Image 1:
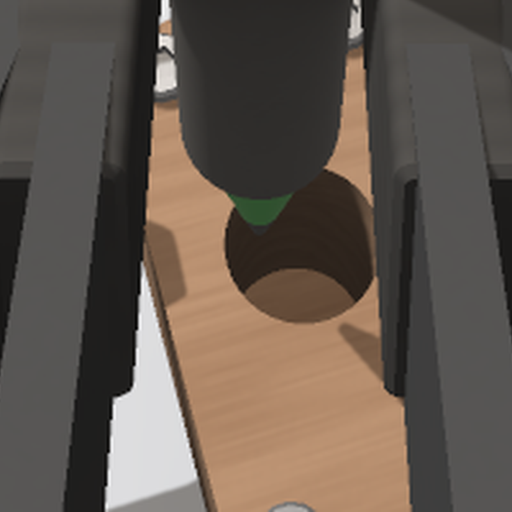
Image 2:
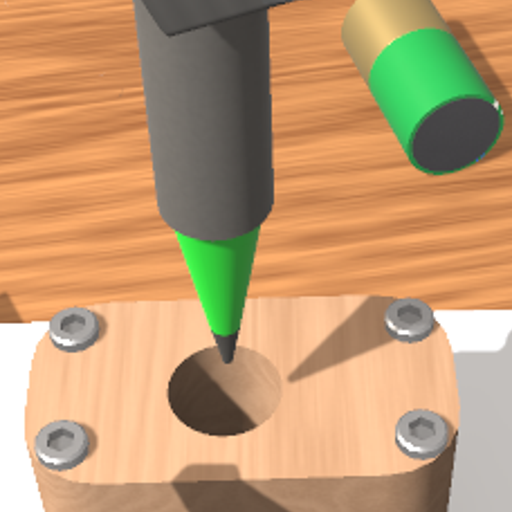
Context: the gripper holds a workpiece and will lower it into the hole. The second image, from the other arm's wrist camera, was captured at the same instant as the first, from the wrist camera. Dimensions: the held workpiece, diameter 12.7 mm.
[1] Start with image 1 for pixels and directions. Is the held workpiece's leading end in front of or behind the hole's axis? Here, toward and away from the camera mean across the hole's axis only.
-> in front
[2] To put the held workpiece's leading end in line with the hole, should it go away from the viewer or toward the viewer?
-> away
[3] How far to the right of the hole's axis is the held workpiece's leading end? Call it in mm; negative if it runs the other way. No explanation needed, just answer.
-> -4.1
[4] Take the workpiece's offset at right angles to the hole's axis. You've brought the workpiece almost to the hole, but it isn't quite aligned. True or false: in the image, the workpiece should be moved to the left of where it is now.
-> False
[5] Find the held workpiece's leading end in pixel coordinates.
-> (259, 228)
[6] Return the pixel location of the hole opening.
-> (302, 242)
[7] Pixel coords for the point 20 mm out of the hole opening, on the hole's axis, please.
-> (307, 174)
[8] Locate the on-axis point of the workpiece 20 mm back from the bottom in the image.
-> (260, 153)
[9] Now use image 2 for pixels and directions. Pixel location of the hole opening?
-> (224, 389)
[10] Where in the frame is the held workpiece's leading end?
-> (227, 359)
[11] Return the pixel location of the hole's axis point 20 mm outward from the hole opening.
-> (217, 288)
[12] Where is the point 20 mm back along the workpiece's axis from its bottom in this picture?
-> (219, 248)
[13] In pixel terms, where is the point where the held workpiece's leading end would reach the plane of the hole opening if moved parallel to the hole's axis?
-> (232, 417)
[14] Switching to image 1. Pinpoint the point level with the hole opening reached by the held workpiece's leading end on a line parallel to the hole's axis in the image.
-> (259, 266)
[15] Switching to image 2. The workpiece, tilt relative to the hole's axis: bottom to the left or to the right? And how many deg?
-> 0°
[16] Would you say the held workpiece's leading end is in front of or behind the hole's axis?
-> in front
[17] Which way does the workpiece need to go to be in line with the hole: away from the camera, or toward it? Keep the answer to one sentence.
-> It needs to go away from the camera.
